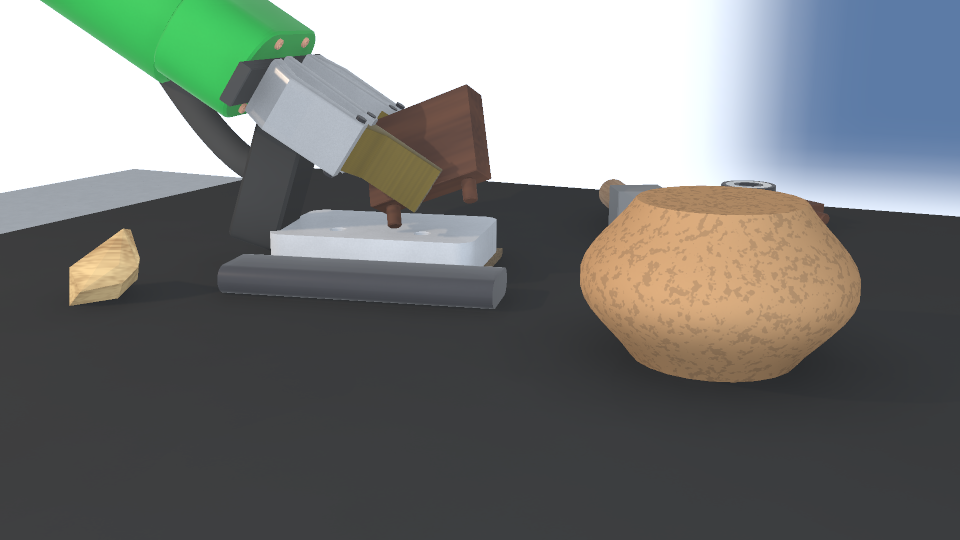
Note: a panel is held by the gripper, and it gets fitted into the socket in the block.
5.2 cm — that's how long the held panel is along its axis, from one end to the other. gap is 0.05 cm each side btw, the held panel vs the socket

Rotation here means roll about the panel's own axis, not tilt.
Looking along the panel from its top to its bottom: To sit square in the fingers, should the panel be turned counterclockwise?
Yes
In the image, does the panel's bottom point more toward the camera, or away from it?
Toward
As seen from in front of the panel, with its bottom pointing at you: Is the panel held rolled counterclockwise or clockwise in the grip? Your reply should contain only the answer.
Counterclockwise
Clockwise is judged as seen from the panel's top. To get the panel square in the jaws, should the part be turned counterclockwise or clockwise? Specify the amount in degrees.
Counterclockwise, 15 degrees
